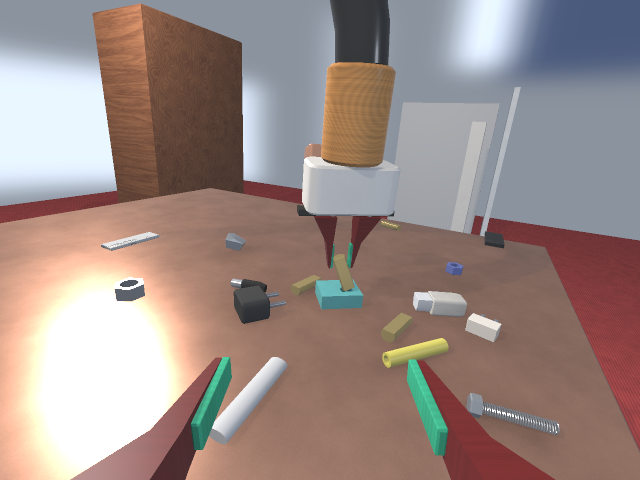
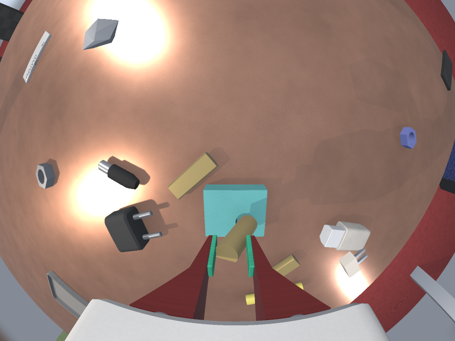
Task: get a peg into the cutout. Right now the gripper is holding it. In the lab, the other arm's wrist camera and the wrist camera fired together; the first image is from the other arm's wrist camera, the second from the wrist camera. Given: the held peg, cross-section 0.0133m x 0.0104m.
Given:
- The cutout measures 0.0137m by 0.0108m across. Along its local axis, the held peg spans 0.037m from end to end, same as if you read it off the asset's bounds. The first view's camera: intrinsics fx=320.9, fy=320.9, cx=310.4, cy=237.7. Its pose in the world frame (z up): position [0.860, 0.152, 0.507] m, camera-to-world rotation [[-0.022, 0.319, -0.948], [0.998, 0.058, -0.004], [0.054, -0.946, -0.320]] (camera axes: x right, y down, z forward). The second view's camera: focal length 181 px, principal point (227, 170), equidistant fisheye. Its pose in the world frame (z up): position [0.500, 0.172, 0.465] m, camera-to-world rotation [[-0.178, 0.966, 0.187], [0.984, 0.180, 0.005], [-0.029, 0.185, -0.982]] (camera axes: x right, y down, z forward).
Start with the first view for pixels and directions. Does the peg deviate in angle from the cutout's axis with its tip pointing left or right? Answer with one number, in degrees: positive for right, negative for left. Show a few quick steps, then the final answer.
Tip at (348, 287)
30 mm back along its center line: (340, 263)
If it were straight, that would be at (351, 261)
The difference has a component of 10.4 px left
At about 0.99 px/mm, that's 10.4 / 0.99 = 10.5 mm
Its tail end leans asin(10.5 / 30) = 20° that way, so its tip points right
Final answer: 20
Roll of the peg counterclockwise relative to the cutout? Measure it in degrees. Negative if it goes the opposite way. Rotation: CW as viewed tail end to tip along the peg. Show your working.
Across its tip, its midline runs from (342, 289) to (354, 285)
Matched to the cutout, that would run from (342, 289) to (354, 285)
So it's rolled about 0°
Final answer: 0
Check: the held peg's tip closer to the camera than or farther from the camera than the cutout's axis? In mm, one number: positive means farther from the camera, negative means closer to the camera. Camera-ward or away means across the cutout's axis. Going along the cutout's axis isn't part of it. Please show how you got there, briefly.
The first view: tip at (348, 287), cutout at (346, 289)
The second view: tip at (248, 223), cutout at (245, 221)
Let g be the gap along the axis, d the offset away from the first view's camera, and s the offset to the right in the first view
s ≈ 1.8 mm
In the first view it looks 2.5 mm out along the axis: 0.89 g + 0.46 d = 2.5
In the second view it looks 1.6 mm out along the axis: 0.46 g - 0.79 d + 0.4 s = 1.6
Solving: g = 2.6 mm, d = 0.4 mm
Final answer: 0.4
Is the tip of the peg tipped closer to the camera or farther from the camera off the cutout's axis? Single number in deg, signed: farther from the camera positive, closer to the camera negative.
8
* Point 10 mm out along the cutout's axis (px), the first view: (347, 281)
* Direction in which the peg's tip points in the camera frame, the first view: [0.32, 0.87, 0.37]
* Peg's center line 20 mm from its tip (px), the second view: (237, 238)
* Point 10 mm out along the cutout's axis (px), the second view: (246, 228)
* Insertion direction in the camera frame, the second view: [0.03, -0.18, 0.98]
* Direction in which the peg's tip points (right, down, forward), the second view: [0.40, -0.18, 0.90]
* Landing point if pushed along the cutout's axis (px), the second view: (247, 222)
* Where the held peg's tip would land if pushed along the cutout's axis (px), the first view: (348, 289)
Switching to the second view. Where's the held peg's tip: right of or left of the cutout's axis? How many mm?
1.8 mm right
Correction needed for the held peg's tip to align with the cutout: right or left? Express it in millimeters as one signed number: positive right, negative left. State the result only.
-1.8
